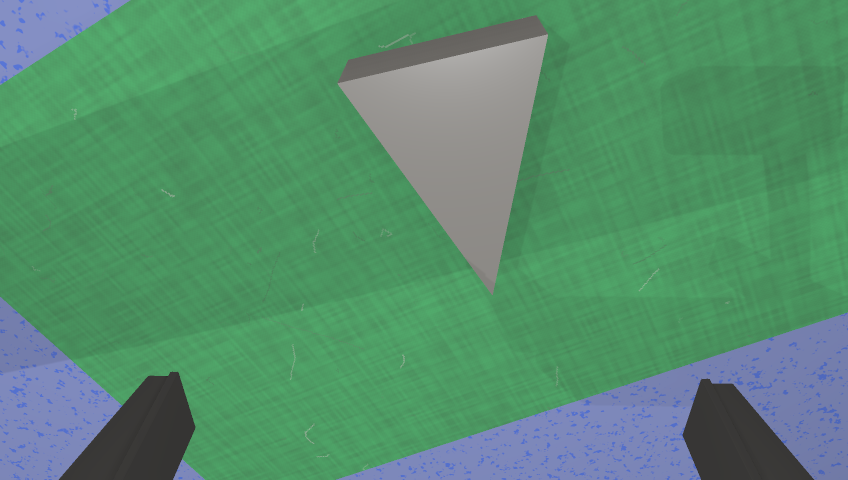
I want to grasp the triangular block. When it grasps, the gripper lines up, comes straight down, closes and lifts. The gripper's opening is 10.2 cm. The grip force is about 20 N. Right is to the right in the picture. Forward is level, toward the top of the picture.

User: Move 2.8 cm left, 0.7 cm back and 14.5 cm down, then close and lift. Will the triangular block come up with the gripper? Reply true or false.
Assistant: false

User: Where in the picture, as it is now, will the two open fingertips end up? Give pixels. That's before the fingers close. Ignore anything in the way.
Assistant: (248, 145) and (493, 146)

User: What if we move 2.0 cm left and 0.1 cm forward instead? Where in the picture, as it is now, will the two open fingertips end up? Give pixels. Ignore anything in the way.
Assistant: (91, 393) and (592, 400)

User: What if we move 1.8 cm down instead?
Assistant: (216, 339) and (662, 345)

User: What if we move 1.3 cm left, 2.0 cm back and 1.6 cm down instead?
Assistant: (177, 407) and (594, 414)

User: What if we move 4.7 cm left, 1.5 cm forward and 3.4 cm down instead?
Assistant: (32, 246) and (454, 249)

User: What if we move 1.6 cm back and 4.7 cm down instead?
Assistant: (258, 314) and (618, 317)

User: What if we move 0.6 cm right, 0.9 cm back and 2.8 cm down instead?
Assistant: (260, 340) and (666, 345)

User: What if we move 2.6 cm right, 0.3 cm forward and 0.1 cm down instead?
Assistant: (313, 388) and (825, 395)

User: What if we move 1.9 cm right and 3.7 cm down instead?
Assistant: (312, 291) and (713, 295)
